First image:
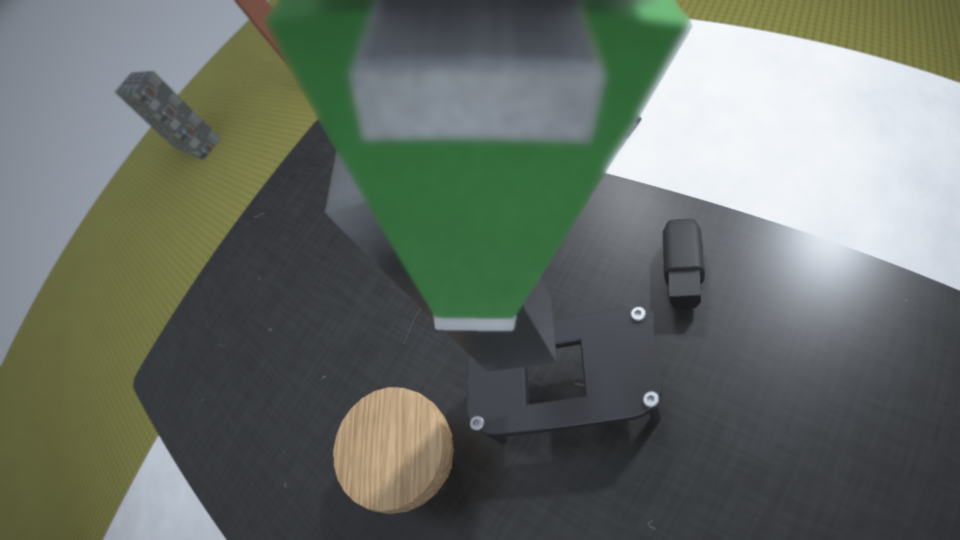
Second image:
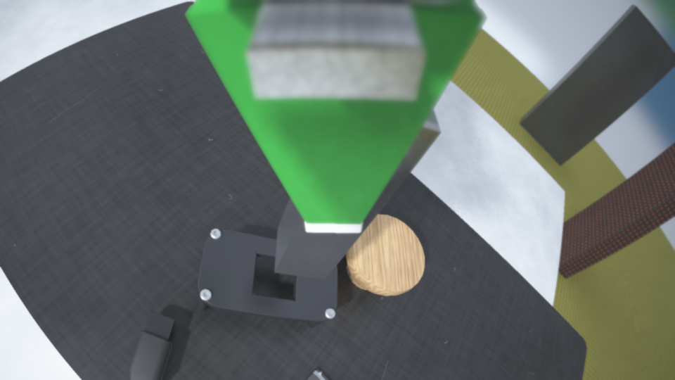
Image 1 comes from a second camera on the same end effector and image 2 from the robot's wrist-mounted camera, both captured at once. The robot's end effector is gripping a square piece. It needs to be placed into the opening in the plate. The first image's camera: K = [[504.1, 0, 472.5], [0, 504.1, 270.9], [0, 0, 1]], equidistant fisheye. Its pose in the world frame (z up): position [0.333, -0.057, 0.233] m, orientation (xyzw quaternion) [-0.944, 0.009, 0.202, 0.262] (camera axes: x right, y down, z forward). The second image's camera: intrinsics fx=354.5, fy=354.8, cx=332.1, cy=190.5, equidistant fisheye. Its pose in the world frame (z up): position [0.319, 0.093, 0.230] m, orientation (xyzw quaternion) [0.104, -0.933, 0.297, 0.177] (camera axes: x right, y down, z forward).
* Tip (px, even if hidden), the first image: (520, 335)
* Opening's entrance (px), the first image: (552, 371)
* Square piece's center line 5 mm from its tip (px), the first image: (517, 330)
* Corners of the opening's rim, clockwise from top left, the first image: (523, 349), (579, 339), (584, 395), (525, 404)
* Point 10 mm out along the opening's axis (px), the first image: (546, 364)
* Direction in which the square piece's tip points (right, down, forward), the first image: [0.32, 0.46, 0.83]
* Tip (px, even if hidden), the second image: (300, 254)
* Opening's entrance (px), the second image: (276, 276)
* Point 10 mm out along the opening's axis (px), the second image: (280, 270)
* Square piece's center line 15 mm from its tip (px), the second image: (308, 240)
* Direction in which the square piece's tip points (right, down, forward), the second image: [-0.33, 0.58, 0.75]
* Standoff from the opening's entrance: 40 mm
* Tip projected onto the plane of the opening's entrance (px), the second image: (279, 278)
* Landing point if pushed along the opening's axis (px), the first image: (548, 370)

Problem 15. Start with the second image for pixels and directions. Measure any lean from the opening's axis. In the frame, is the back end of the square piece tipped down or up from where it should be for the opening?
up

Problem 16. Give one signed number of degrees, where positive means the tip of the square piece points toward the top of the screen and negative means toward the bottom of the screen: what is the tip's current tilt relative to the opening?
-3

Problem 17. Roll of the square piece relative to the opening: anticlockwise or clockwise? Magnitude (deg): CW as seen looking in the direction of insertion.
0 deg

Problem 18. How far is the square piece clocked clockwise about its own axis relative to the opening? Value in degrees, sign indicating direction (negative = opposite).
0

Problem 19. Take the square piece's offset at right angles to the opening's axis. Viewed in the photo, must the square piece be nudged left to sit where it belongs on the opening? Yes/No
Yes

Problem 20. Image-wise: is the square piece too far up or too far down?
Too far down

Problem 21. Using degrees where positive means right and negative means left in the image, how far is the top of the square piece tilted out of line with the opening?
-4°

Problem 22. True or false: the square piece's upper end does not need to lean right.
false

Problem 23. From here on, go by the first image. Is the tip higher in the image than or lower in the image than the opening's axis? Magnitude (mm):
Higher, 1 mm
